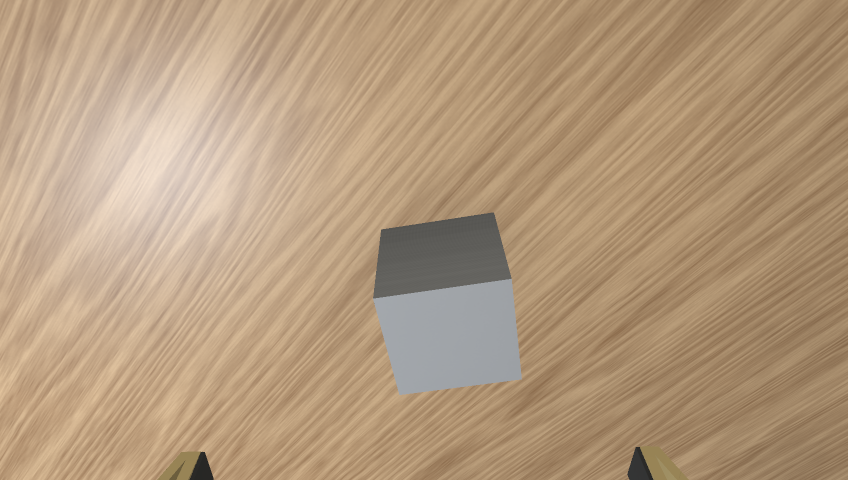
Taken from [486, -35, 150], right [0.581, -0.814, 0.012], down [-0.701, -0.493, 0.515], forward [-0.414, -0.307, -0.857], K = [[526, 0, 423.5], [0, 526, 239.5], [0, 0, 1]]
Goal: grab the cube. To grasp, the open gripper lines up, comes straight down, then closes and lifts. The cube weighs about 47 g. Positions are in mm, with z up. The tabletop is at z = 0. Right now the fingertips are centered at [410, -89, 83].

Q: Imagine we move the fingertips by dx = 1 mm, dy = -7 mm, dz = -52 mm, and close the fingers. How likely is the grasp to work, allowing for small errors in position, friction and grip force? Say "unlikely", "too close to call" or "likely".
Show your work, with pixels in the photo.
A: Open fingertips: [295, 312] and [587, 310]
Their height above the table: 30 mm
Way in: clear.
The fingers overlap it by 7 mm from their tips.
Width at the pads: 38 mm
Once gripped, the pads press on it about 10° from head-on.
Weight: about 47 g
Center of mass: [448, 300], 5 mm horizontally from the middle of where it's gripped
The pads can hold that.
Answer: likely
